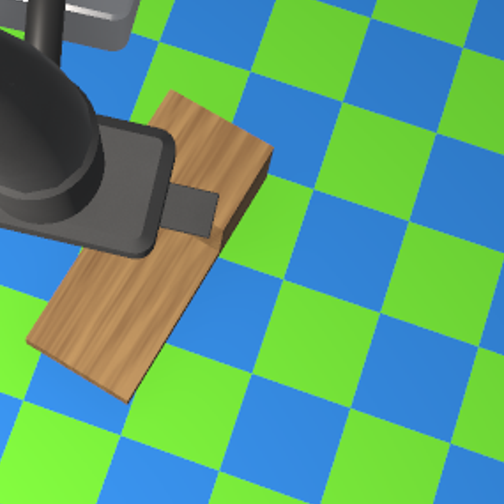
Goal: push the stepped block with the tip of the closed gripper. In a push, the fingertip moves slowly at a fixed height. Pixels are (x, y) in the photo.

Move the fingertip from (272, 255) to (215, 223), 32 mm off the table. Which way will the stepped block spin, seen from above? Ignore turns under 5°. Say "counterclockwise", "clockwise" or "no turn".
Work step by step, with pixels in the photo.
In the photo, it goes mostly left.
The center of mass is at (174, 208). Projected to the push's height, it's at (175, 201).
The push's line passes through the center of mass.
Pushing left, through the center of mass, slides it with almost no turn.
Answer: no turn
